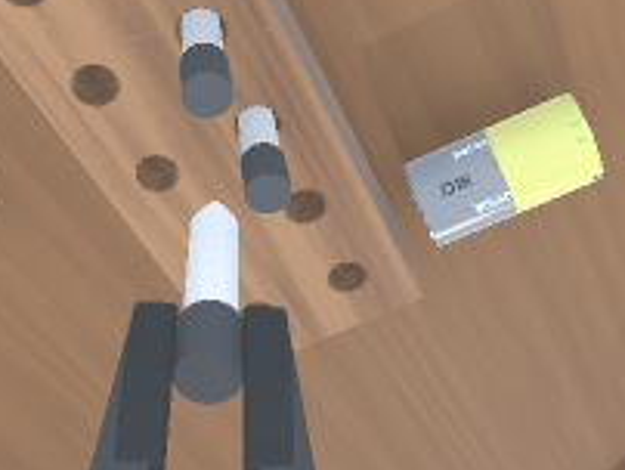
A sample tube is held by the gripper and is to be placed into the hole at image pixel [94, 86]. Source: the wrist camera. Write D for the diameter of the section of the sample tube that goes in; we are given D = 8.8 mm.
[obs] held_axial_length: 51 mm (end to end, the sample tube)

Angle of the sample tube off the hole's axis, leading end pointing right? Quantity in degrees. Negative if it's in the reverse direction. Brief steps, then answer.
Leading end at [215, 205]
50 mm back along its center line: [208, 373]
If it were straight, that would be at [233, 395]
The difference has a component of 26.1 px left
At about 6.57 px/mm, that's 26.1 / 6.57 = 4.0 mm
Its tail end leans asin(4.0 / 50) = 5° that way, so its leading end points right
So: 5
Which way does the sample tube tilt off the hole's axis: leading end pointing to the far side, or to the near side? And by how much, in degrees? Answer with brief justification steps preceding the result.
Leading end at [215, 205]
50 mm back along its center line: [208, 373]
If it were straight, that would be at [233, 395]
The difference has a component of 21.1 px to the near side
At about 4.59 px/mm, that's 21.1 / 4.59 = 4.6 mm
Its tail end leans asin(4.6 / 50) = 5° that way, so its leading end points to the far side
So: 5° to the far side
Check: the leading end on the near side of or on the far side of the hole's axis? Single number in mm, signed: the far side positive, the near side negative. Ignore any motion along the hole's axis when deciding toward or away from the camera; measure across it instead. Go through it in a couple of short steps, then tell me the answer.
Leading end at [215, 205], hole at [94, 86]
Gap along the axis ≈ 51.3 mm
Pushed straight in, it lands at [203, 76]
Its miss has a component of 12.4 px to the near side
Scale that way ≈ 3.9 px/mm
Offset = 12.4 / 3.9 = 3.2 mm
So: -3.2
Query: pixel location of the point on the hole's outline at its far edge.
[95, 107]
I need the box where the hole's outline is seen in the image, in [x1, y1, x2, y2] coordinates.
[71, 65, 118, 107]
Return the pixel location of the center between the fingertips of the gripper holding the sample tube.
[210, 320]
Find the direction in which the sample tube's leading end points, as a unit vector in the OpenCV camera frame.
[-0.03, -0.59, 0.81]
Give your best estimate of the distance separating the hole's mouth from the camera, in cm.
23.3 cm
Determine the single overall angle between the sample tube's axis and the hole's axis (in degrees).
7
